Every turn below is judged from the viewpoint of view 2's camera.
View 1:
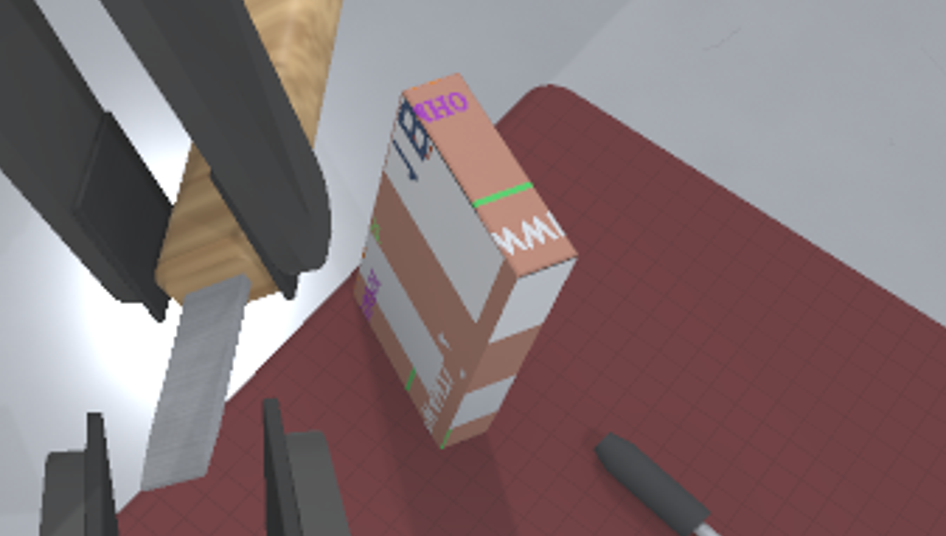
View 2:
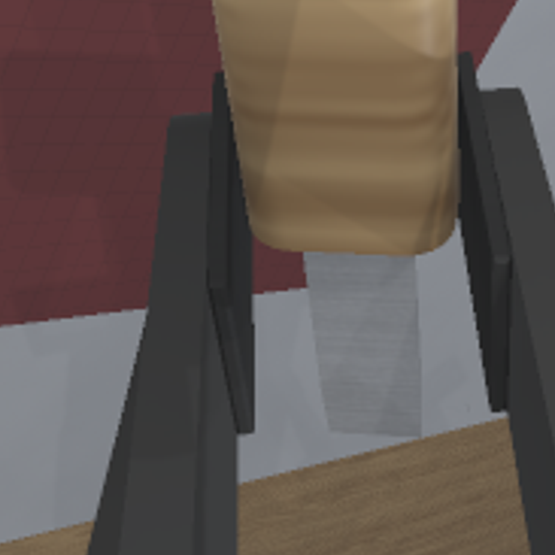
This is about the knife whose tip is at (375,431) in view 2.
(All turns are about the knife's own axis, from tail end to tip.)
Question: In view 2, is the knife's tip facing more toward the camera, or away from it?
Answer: Away

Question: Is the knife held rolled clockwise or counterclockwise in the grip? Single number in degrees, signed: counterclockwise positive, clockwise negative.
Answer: -11
